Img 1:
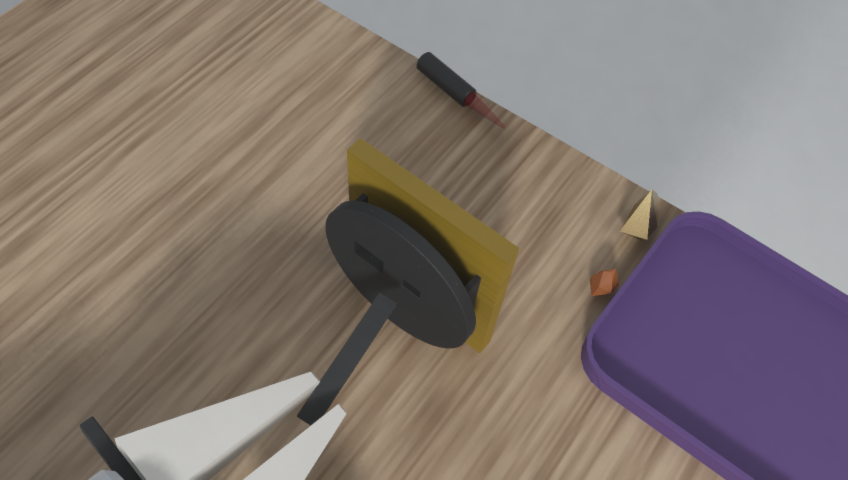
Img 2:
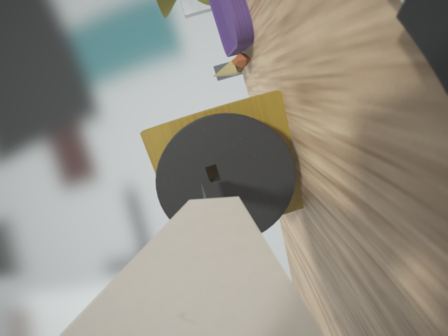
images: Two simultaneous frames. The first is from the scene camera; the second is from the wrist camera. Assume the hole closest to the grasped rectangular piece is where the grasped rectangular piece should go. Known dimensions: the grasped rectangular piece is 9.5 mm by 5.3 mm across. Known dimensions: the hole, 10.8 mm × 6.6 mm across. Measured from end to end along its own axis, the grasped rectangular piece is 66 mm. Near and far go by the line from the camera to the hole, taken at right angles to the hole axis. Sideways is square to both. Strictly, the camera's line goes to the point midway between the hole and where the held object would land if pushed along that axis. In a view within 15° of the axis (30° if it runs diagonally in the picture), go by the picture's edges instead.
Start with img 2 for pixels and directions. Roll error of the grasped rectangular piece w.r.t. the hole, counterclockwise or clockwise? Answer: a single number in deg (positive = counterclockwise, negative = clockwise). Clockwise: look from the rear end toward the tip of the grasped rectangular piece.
-11
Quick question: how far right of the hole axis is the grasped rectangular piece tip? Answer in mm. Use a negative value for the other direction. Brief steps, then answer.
Tip at x=206, y=189, hole at x=213, y=174
Gap along the axis ≈ 13.6 mm
Pushed straight in, it lands at x=206, y=180
Its miss has a component of 6.8 px left
Scale that way ≈ 1.63 px/mm
Offset = 6.8 / 1.63 = 4.2 mm
Answer: -4.2
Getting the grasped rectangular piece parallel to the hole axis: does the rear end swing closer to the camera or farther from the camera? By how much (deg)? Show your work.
Tip at x=206, y=189
10 mm back along its center line: x=208, y=194
If it were straight, that would be at x=207, y=197
The difference has a component of 2.8 px closer to the camera
At about 1.68 px/mm, that's 2.8 / 1.68 = 1.7 mm
Its rear end leans asin(1.7 / 10) = 10° that way, so its tip points farther from the camera
Answer: 10° farther
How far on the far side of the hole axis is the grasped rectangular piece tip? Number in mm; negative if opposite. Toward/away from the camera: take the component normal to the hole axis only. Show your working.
Img 2: tip at x=206, y=189, hole at x=213, y=174
Img 1: tip at x=387, y=299, hole at x=410, y=288
Let g be the gap along the axis, d the offset away from img 2's camera, and s the offset to the right in img 2
s ≈ -4.2 mm
In img 2 it looks 8.7 mm out along the axis: 0.37 g + 0.93 d + 0.03 s = 8.7
In img 1 it looks 11.0 mm out along the axis: 0.92 g + 0.02 d + 0.39 s = 11.0
Solving: g = 13.6 mm, d = 4.1 mm
Answer: 4.1
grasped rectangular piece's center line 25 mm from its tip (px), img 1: x=357, y=344
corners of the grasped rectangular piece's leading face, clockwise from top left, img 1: x=379, y=292, x=396, y=303, x=395, y=306, x=378, y=295
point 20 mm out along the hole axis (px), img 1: x=383, y=317
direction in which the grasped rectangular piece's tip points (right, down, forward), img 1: [0.52, -0.78, 0.35]
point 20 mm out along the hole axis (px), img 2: x=214, y=187
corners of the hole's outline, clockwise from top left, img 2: x=205, y=167, x=215, y=164, x=220, y=180, x=210, y=183
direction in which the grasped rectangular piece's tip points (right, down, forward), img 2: [-0.16, -0.18, 0.97]
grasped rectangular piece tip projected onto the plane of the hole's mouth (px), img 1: x=406, y=280
